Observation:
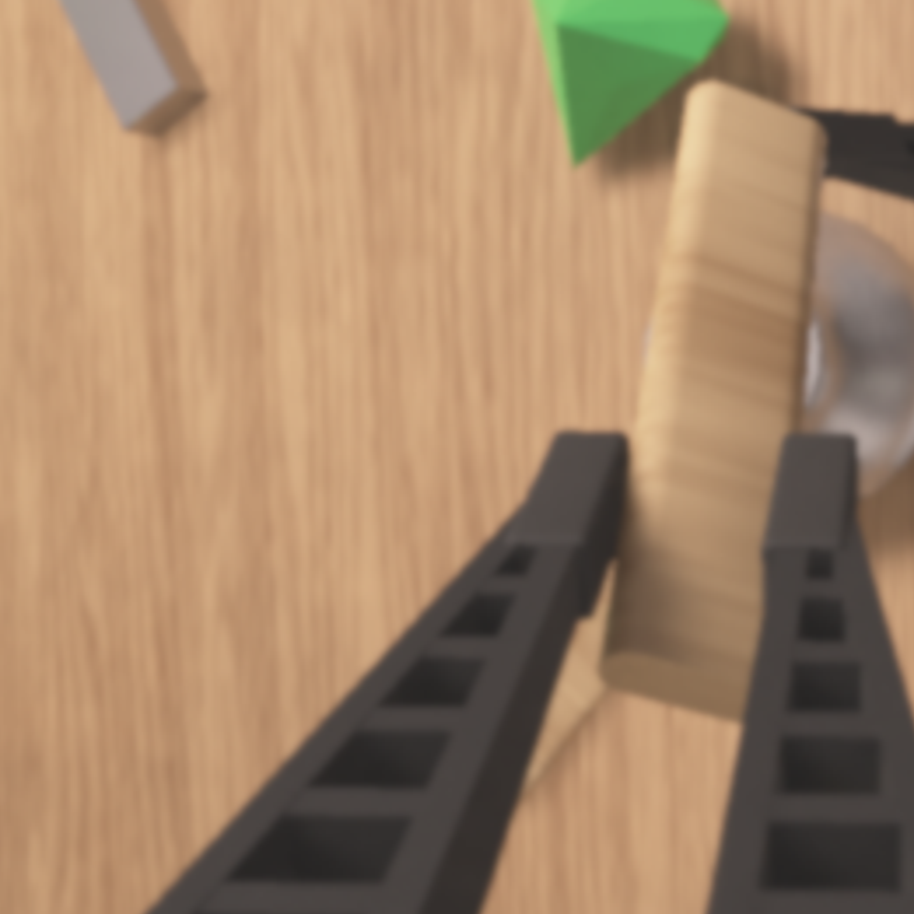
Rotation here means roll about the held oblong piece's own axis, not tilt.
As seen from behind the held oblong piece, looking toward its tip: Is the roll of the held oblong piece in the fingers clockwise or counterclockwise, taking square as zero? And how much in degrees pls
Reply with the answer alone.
26.1° clockwise
